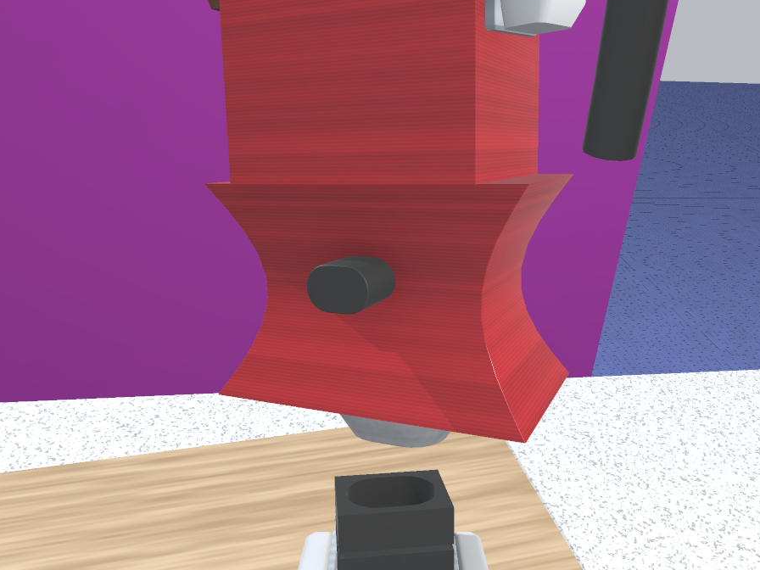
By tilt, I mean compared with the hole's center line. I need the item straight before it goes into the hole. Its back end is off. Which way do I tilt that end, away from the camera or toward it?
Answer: Away from the camera.
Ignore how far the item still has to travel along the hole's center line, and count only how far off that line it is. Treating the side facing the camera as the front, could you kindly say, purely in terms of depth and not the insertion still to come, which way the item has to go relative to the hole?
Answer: Toward the back
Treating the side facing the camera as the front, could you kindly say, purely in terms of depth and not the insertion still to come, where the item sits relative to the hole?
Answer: In front of it
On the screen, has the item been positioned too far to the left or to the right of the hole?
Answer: It has been positioned too far to the right.
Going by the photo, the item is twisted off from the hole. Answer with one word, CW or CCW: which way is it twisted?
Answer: CW
